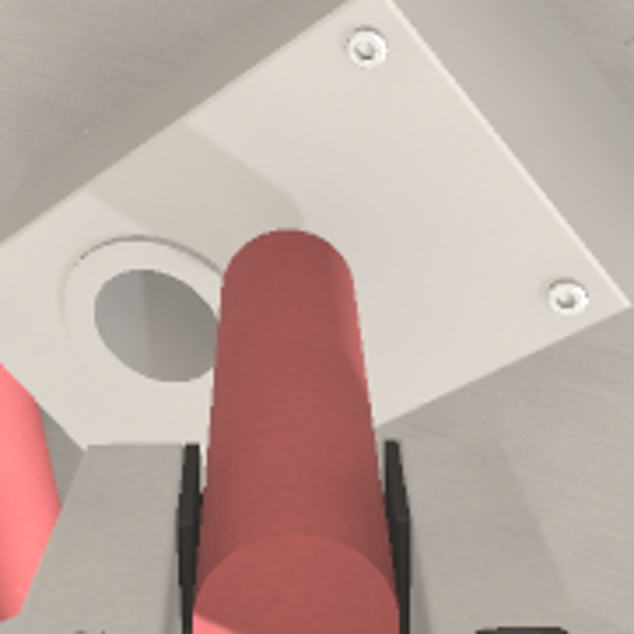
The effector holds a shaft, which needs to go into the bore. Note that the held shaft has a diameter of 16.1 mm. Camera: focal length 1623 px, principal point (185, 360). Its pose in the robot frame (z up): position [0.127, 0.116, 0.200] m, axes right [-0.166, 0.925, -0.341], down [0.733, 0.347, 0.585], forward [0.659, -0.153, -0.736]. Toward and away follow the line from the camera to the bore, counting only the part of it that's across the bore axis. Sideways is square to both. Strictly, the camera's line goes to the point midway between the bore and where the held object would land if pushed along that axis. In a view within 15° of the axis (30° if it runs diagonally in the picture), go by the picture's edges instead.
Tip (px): (287, 292)
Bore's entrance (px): (157, 327)
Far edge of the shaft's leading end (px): (259, 348)
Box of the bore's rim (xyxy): [94, 270, 221, 382]
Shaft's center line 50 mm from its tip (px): (292, 475)
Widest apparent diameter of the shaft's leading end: 133 px
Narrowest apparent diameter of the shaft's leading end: 124 px
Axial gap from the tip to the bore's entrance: 10.1 mm
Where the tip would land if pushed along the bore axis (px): (311, 248)
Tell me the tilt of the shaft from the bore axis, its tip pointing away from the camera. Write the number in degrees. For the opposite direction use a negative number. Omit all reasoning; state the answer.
22
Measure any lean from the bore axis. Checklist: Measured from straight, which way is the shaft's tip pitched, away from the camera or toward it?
The tip is pitched 22° away from the camera.
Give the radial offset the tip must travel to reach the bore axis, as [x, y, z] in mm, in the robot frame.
[21.3, -17.4, 0.0]
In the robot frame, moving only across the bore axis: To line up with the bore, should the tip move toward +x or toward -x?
+x
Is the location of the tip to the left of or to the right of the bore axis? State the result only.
Right
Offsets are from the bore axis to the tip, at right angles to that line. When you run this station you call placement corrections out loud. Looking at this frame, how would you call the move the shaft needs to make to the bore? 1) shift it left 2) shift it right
1
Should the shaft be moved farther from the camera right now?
Yes
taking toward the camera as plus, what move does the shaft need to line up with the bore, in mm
-24.7 mm
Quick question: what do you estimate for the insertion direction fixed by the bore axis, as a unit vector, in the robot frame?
[0.00, 0.00, -1.00]
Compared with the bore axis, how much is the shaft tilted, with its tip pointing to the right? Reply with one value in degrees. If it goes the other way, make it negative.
-9
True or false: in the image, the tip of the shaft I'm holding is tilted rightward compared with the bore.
False
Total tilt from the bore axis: 23°
